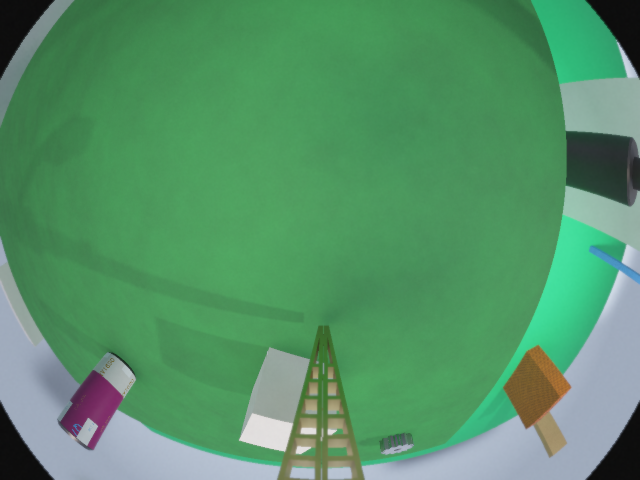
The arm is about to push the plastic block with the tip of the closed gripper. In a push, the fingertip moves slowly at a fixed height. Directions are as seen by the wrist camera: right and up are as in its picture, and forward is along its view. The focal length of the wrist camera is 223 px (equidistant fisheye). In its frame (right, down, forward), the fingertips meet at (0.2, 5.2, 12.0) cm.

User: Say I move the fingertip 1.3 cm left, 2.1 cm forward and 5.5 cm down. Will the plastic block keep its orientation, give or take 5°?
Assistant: No

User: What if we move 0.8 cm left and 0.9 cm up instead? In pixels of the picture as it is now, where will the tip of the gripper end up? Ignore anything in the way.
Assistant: (309, 315)

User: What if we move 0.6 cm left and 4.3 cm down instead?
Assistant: (313, 388)
